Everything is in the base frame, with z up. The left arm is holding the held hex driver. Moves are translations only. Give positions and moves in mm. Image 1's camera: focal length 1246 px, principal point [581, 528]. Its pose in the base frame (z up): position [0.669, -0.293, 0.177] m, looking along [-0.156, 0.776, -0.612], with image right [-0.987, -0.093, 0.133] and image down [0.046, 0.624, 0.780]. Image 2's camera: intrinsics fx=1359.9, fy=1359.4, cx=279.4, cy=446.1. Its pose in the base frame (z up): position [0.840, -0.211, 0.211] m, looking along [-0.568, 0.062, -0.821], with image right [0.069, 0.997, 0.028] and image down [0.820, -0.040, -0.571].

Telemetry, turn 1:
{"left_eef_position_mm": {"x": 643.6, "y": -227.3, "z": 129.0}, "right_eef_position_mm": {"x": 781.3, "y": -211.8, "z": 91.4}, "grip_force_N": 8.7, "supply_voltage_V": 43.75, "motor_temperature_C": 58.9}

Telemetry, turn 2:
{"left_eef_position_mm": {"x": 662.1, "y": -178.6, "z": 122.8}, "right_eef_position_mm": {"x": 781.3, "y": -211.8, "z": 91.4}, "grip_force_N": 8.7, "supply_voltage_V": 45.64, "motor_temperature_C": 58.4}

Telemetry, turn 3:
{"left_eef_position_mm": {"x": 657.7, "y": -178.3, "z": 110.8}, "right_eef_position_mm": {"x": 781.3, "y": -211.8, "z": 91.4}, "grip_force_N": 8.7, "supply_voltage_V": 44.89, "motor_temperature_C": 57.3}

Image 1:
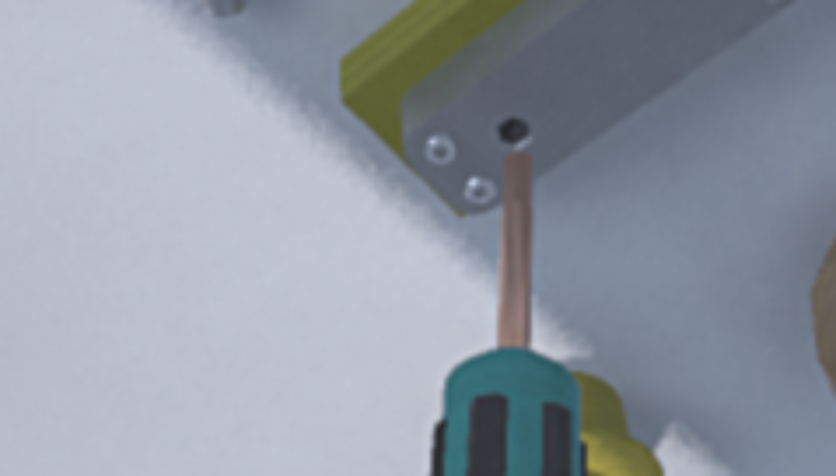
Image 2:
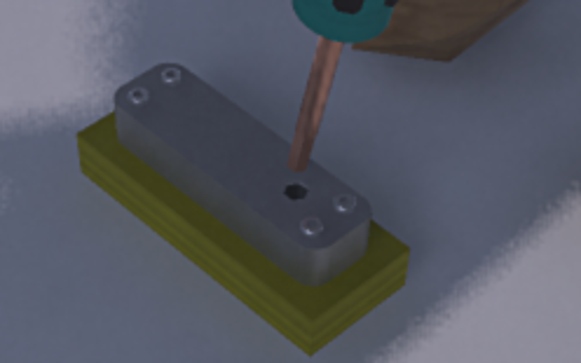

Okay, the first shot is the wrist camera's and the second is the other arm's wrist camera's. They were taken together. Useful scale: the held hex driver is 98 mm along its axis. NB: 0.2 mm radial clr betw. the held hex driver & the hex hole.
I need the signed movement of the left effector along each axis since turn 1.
{"x": 14.1, "y": 49.0, "z": -18.2}

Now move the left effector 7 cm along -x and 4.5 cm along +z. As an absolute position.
{"x": 587.7, "y": -178.3, "z": 155.8}
